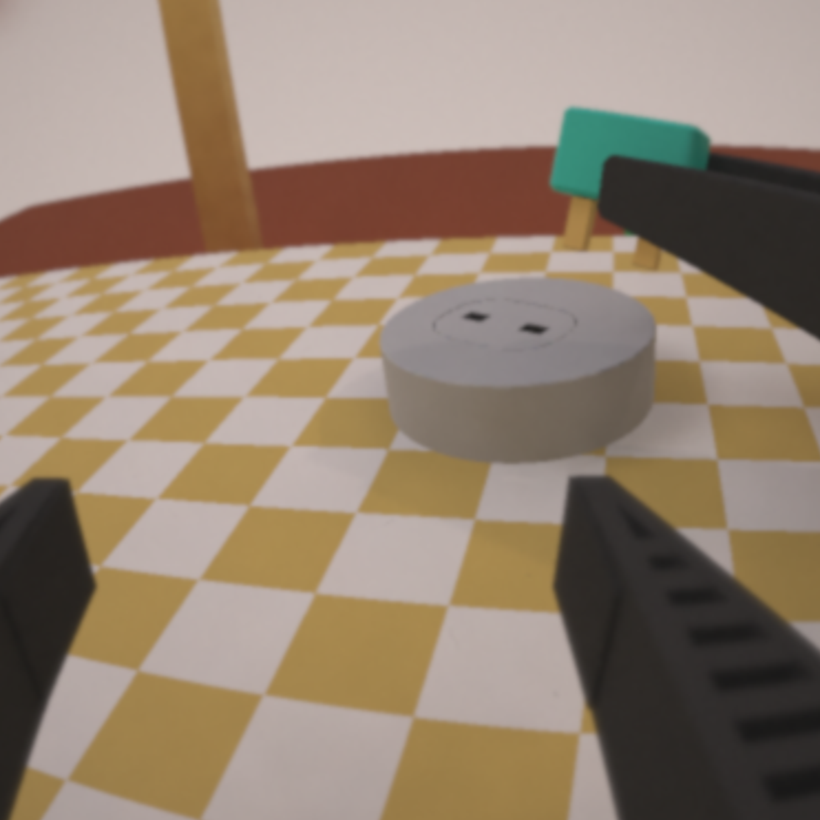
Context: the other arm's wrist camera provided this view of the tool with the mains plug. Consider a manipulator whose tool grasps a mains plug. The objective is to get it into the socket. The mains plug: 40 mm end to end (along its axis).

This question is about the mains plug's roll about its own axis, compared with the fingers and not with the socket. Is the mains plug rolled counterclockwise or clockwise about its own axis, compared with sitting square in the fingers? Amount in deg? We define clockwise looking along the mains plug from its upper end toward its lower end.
Clockwise, 1 degree
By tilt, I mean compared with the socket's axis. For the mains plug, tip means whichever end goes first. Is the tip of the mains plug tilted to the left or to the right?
The tip is tilted to the left.
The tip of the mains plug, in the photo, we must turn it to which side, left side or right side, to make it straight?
right
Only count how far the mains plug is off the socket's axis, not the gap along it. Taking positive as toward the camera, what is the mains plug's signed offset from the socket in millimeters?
+16.4 mm
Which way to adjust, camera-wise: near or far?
Far.
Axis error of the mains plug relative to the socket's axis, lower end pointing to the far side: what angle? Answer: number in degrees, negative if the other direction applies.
-14
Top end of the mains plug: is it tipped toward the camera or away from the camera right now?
away
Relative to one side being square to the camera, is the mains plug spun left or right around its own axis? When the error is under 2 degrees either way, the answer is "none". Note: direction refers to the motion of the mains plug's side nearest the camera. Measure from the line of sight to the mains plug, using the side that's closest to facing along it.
Left
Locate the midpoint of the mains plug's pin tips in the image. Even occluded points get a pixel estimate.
[609, 258]
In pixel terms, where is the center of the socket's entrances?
[504, 322]
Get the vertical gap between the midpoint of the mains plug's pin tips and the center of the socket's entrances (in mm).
24.9 mm
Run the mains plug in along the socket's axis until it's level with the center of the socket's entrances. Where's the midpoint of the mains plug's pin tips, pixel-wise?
[610, 340]
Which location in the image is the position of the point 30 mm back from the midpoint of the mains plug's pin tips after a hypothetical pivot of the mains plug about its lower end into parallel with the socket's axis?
[605, 151]
